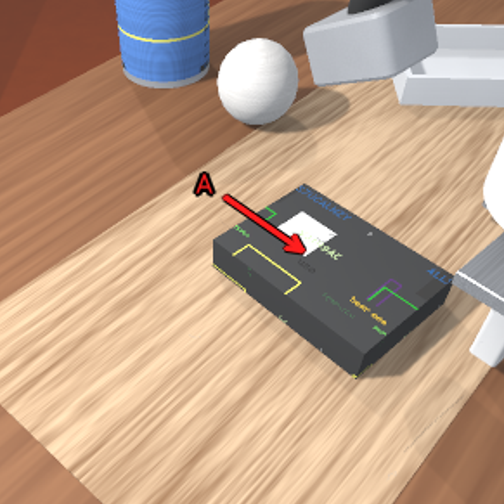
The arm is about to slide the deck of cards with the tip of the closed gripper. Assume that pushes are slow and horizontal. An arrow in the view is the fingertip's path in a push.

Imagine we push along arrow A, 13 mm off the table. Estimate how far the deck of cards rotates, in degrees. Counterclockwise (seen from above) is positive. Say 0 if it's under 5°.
0
